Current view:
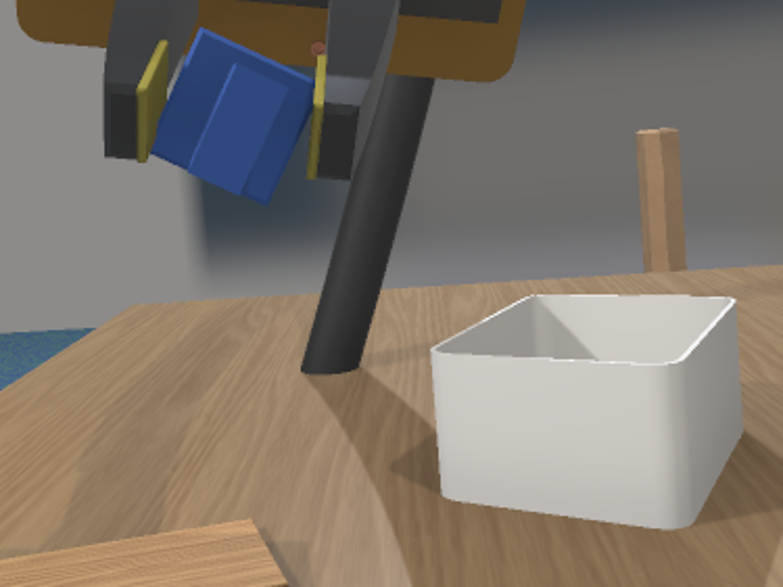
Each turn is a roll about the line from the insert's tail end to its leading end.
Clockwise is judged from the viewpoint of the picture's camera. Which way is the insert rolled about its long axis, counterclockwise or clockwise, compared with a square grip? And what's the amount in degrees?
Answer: clockwise, 20 degrees
